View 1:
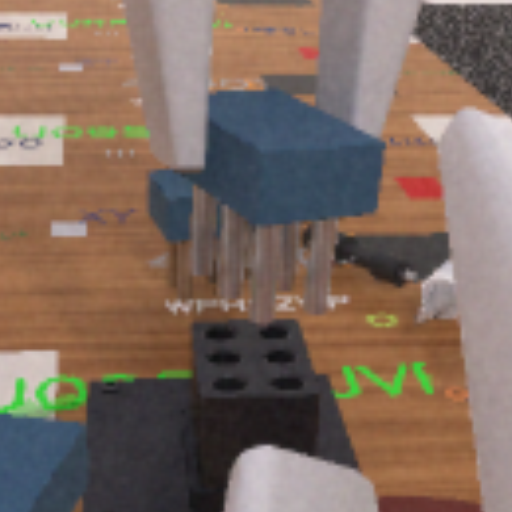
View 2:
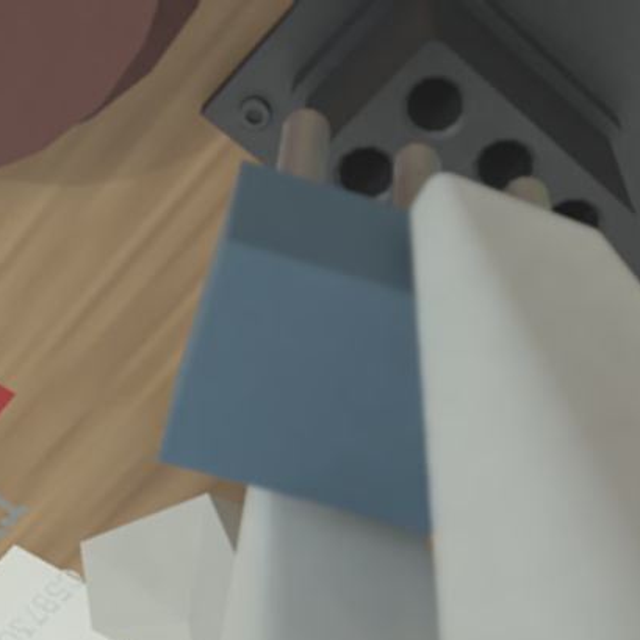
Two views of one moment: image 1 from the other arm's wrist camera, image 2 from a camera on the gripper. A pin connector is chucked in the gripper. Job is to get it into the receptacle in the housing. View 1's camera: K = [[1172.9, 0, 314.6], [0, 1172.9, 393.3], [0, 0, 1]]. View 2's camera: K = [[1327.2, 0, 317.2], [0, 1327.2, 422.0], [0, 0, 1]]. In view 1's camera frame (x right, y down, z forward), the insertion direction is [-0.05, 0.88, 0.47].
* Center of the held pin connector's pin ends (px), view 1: (256, 290)
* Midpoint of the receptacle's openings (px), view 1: (252, 355)
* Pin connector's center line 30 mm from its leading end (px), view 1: (269, 139)
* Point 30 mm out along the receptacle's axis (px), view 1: (255, 222)
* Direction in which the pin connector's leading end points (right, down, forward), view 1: [-0.10, 0.88, 0.46]
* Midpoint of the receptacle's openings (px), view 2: (470, 202)
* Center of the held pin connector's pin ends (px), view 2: (398, 211)
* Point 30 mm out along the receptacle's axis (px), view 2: (490, 337)
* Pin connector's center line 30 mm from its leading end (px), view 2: (395, 386)
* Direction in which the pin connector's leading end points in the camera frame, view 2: [0.06, -0.64, 0.76]
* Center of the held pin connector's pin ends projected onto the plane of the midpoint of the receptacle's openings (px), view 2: (393, 125)
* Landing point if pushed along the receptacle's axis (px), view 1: (253, 386)

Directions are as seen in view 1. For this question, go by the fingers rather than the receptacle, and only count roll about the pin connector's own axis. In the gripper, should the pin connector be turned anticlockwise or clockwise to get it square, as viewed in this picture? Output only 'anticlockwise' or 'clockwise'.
clockwise

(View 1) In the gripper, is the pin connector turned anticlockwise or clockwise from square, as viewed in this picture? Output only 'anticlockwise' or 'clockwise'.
anticlockwise

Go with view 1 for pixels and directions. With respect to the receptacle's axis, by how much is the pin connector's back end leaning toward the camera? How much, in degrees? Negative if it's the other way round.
-0.5

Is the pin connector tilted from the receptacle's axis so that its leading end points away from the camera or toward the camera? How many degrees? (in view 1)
Toward, 0.5°

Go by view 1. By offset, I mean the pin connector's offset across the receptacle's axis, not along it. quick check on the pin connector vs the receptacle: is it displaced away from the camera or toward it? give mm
toward the camera, 14 mm

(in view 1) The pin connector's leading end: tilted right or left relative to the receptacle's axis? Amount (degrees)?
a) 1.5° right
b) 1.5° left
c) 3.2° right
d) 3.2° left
d

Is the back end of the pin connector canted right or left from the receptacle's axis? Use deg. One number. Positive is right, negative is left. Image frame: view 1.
+3.2

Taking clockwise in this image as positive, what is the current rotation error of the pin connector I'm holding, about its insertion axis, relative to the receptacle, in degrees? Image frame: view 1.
-24.0°

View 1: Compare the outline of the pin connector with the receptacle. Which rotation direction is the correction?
Clockwise

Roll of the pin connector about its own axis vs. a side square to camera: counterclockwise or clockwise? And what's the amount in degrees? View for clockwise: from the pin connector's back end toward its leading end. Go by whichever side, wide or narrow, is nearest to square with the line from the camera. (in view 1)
Counterclockwise, 31.8°

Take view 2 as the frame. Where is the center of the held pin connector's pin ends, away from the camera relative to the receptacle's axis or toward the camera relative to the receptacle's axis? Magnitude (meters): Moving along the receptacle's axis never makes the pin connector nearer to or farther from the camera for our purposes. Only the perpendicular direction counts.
Toward, 0.012 m

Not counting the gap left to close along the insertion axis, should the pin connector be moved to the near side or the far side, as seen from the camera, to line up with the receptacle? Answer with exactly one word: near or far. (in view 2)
far

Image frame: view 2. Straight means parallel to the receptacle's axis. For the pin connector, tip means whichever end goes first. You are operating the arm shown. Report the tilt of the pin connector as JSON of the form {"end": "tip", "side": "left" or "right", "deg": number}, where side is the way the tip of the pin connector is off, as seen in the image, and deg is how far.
{"end": "tip", "side": "right", "deg": 2.4}
